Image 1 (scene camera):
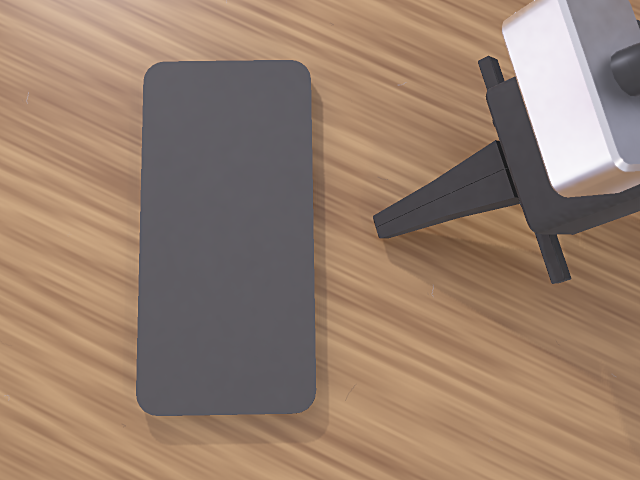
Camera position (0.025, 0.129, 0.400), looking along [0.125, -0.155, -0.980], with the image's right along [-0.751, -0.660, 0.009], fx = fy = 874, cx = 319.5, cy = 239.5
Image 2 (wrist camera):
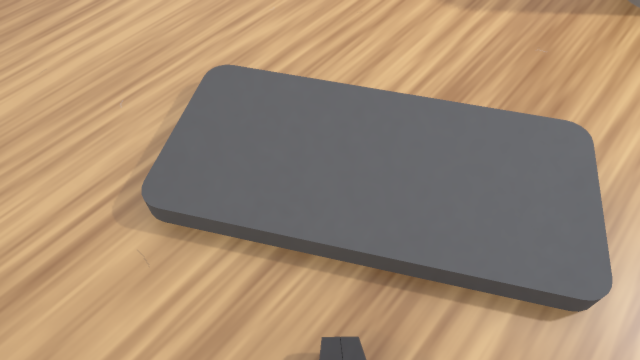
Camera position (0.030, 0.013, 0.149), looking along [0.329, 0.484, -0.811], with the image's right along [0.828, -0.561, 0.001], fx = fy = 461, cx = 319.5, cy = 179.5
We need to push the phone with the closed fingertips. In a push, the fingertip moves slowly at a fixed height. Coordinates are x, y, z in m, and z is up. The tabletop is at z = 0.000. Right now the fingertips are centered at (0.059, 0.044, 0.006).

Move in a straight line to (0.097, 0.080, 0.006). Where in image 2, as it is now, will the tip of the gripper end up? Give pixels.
(367, 203)

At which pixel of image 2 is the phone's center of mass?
(374, 168)

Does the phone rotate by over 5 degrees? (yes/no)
no
